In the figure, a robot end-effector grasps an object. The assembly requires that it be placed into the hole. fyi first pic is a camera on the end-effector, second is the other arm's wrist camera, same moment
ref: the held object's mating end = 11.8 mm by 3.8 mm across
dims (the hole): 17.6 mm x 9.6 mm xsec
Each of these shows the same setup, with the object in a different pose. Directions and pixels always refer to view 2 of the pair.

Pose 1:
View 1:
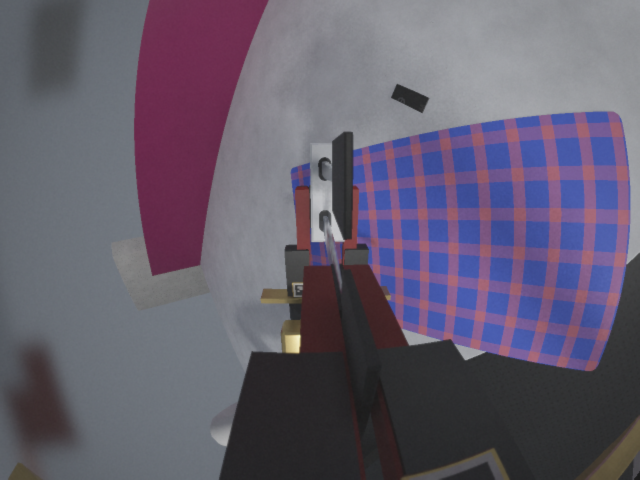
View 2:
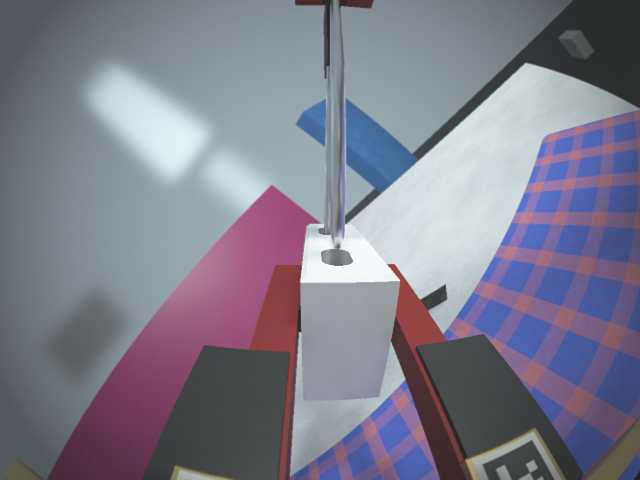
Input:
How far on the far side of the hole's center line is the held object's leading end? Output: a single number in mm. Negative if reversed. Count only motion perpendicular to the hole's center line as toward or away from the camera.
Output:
0

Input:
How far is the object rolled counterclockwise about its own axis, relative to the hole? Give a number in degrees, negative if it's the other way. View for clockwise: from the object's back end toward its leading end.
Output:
0

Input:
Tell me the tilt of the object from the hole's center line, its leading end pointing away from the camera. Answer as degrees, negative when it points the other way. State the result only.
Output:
0

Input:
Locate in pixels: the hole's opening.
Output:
x=336, y=256

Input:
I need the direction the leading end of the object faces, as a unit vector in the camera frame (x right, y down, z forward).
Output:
[0.00, 0.98, 0.22]

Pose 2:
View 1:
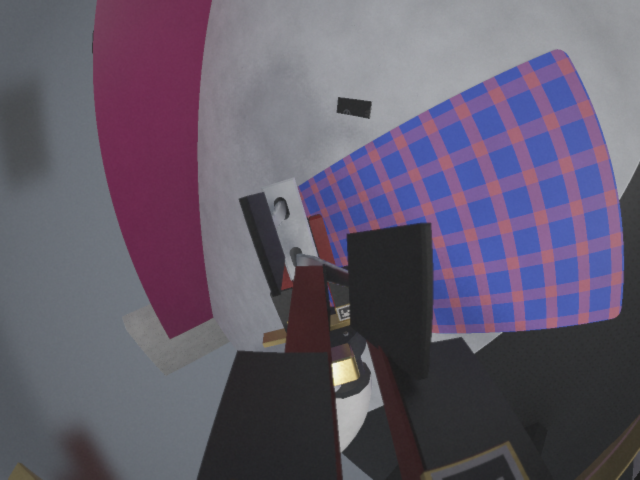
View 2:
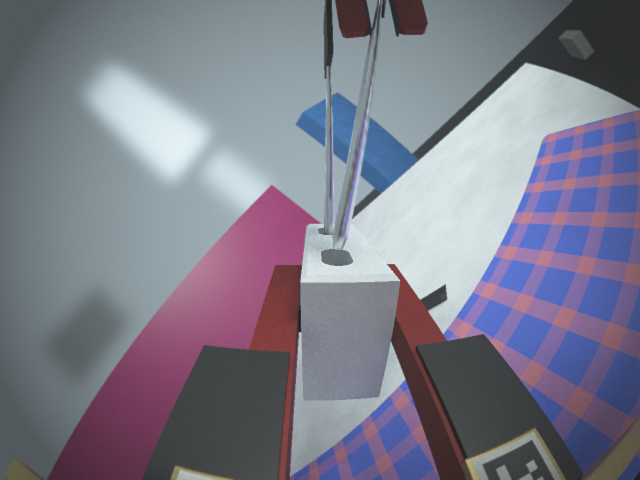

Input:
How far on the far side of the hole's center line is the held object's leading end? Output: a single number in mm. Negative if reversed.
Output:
-2

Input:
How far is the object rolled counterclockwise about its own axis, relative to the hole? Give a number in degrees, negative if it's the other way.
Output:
-15

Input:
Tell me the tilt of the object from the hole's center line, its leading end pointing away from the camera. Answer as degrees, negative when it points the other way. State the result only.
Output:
-12

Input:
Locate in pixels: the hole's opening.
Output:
x=336, y=256

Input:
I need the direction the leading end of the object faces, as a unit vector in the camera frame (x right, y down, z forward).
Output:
[-0.20, 0.98, 0.03]

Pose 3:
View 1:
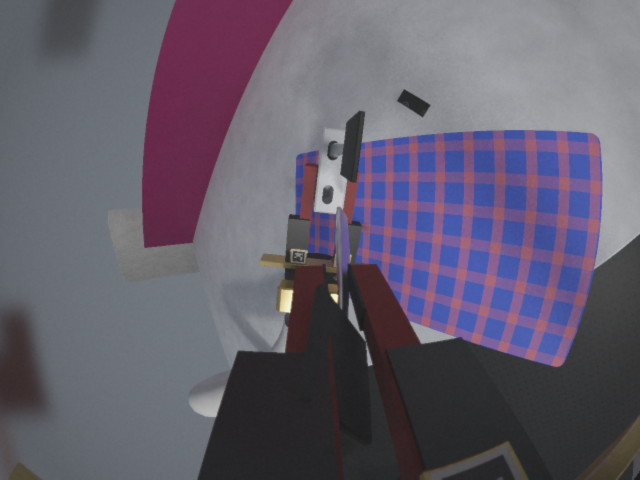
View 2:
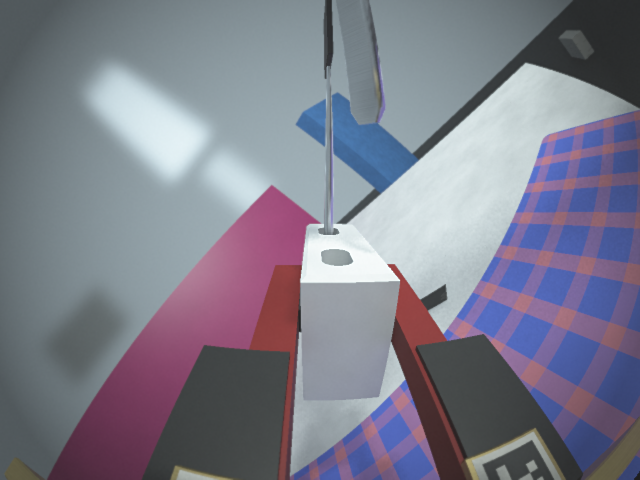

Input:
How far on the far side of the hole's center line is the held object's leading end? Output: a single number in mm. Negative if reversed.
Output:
-4

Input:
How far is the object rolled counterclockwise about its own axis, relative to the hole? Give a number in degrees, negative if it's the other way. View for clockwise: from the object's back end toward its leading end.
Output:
39

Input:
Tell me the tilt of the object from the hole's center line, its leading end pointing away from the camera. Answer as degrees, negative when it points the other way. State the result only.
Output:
6

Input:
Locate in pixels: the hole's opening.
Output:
x=336, y=256

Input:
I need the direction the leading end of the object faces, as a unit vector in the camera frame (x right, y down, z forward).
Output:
[0.10, 0.95, 0.31]
